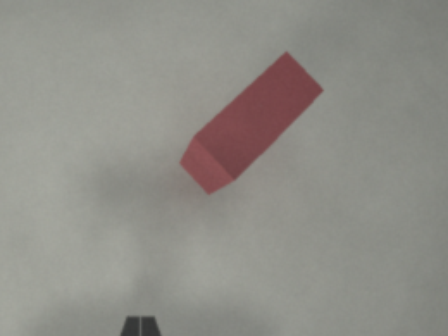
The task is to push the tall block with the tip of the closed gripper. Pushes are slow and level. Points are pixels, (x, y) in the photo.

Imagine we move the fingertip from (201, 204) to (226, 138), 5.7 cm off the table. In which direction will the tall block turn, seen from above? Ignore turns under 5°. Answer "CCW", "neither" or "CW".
CW
